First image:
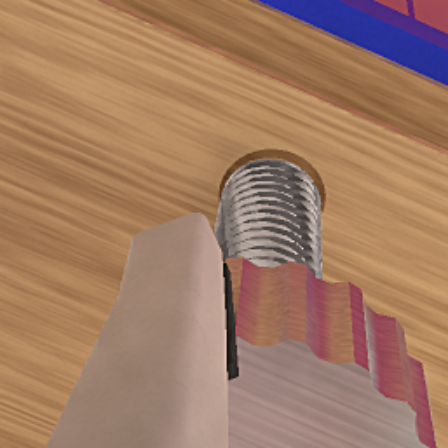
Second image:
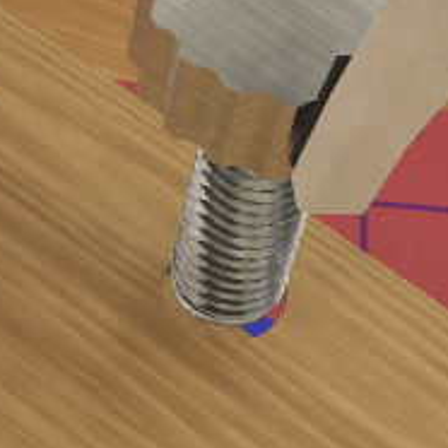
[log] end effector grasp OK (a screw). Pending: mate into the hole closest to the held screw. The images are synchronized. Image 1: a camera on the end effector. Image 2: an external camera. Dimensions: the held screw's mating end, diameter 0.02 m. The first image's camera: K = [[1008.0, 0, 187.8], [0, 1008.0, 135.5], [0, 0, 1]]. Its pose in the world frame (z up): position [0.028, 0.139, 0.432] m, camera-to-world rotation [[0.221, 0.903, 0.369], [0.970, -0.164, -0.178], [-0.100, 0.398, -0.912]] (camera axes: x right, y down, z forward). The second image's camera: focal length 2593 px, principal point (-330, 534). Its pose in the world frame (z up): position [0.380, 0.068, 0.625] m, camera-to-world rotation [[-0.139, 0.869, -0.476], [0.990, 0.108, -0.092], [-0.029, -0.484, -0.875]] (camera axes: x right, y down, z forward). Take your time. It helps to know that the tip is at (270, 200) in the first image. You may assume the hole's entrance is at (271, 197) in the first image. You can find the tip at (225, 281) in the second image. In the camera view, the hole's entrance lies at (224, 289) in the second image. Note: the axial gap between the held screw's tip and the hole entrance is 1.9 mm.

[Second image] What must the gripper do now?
It's lined up and straight, so guide it straight in.
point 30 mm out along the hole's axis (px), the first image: (267, 276)
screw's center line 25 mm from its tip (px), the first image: (265, 266)
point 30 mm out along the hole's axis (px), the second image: (253, 185)
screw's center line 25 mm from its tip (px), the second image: (248, 195)
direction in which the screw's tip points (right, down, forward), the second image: [0.04, 0.47, 0.88]
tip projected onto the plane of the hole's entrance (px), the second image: (223, 287)
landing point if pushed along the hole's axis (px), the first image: (270, 195)
